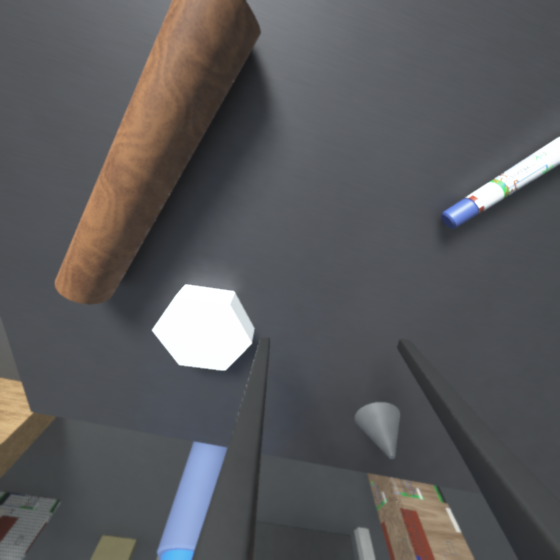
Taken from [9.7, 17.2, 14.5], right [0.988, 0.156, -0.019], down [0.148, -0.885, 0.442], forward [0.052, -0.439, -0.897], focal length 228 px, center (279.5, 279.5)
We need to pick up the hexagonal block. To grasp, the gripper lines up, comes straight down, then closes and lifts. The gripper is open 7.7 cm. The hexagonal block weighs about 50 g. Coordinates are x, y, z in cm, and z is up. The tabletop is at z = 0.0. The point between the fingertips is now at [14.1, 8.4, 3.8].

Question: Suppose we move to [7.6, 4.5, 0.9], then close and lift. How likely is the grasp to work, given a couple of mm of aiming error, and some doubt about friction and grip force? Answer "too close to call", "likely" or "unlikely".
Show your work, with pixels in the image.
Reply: Open fingertips: [181, 342] and [280, 343]
Their height above the table: 0.9 cm
Way in: a finger hits the hexagonal block at [171, 346].
Answer: unlikely
